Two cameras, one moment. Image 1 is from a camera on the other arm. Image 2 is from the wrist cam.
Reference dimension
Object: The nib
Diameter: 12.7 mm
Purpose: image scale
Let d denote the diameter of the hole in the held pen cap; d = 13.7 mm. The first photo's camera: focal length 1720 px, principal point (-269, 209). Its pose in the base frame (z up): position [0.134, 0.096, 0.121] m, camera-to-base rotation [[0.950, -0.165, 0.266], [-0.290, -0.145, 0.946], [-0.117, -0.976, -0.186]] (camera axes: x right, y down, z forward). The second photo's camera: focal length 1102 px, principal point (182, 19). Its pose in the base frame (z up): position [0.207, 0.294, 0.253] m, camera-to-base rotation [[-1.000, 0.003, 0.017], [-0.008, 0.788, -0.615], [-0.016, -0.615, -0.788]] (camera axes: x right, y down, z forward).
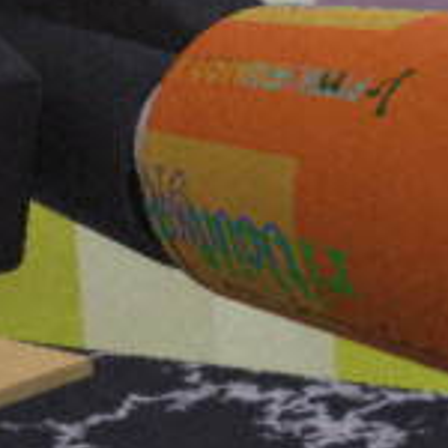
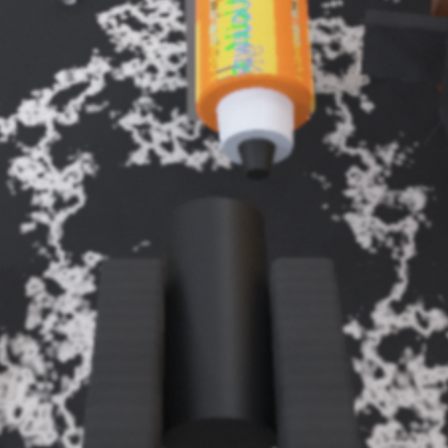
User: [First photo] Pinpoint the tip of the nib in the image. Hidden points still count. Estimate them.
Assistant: (170, 134)
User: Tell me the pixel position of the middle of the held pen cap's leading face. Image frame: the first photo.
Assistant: (206, 171)
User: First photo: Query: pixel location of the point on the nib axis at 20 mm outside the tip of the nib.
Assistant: (42, 109)
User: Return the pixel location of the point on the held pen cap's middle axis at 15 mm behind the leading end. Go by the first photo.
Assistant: (108, 134)
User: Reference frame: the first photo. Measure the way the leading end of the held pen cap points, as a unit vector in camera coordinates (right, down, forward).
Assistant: [0.30, 0.23, -0.92]
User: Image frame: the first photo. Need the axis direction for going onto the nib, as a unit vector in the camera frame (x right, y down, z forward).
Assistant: [0.29, 0.15, -0.95]
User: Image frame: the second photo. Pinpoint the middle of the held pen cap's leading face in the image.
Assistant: (215, 224)
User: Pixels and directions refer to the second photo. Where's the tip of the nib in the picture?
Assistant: (257, 174)
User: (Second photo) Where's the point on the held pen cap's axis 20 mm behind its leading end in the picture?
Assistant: (218, 341)
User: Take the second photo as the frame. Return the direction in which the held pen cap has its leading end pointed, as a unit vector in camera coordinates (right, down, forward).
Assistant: [0.00, -0.73, 0.68]
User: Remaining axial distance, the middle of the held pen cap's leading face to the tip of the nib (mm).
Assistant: 6.4 mm
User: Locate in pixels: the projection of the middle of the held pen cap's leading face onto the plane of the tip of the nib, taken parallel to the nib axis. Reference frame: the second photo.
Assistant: (215, 188)
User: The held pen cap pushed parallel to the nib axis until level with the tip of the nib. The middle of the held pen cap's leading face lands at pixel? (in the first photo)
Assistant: (254, 182)
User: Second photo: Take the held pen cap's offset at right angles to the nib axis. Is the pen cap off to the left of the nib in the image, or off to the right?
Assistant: It's off to the left.
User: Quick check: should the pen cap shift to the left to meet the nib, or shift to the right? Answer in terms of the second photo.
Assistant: It should shift to the right.
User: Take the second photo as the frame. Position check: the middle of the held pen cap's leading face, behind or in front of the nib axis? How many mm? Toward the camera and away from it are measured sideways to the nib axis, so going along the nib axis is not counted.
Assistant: 4.4 mm behind
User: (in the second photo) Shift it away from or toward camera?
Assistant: Toward
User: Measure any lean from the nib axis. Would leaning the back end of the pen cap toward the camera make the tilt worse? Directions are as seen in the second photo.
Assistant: Yes
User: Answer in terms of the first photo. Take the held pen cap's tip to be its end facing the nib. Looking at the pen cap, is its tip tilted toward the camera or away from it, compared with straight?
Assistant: away
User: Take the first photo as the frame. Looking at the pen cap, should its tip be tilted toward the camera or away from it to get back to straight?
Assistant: toward
